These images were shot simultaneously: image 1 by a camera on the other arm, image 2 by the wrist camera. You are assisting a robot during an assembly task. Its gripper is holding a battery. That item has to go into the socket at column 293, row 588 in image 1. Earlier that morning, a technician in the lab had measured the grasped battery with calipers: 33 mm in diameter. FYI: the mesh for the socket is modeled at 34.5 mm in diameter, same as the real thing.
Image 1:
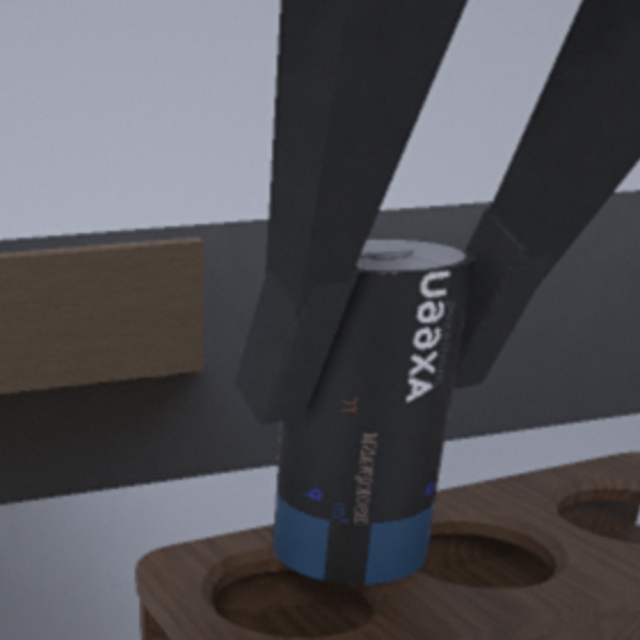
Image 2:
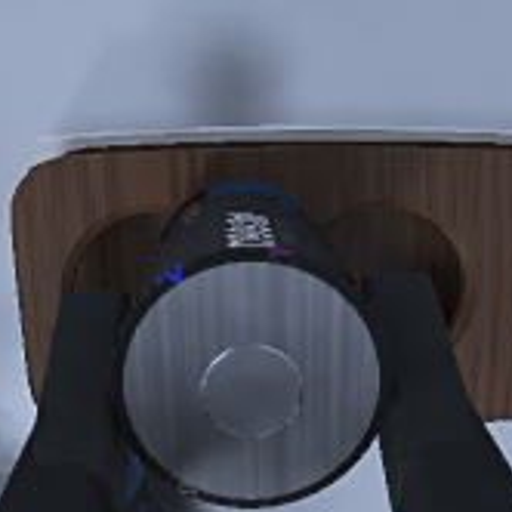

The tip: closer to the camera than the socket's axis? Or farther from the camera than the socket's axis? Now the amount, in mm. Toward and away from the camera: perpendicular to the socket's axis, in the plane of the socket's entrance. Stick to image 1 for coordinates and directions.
Farther, 15.3 mm
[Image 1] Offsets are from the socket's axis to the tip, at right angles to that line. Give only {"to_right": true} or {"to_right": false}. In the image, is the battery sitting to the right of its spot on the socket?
{"to_right": true}
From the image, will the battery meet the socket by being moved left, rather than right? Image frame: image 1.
Yes
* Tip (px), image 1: (348, 548)
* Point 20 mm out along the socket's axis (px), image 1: (299, 500)
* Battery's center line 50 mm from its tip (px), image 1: (374, 314)
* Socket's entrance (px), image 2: (154, 299)
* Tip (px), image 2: (241, 265)
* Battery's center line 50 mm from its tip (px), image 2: (249, 355)
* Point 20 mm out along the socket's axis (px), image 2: (143, 331)
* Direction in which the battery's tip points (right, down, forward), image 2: [-0.01, -0.33, 0.94]
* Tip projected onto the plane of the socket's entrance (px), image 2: (241, 263)
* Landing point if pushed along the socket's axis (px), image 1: (347, 558)
